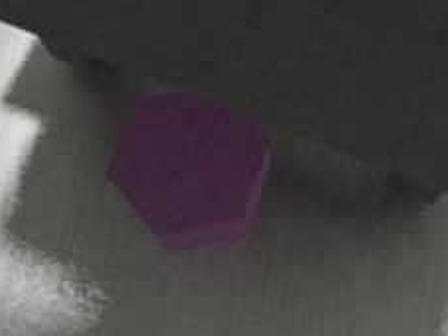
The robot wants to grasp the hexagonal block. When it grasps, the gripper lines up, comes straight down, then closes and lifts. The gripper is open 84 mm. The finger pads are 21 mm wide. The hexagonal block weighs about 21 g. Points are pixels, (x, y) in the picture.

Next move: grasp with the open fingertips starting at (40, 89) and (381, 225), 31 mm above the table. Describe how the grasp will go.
The fingers miss it, and close on air.
